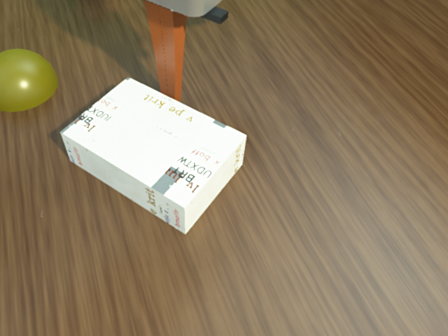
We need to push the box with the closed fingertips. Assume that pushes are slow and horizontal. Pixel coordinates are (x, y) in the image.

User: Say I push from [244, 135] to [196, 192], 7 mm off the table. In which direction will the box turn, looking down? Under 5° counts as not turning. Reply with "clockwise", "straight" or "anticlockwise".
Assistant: clockwise
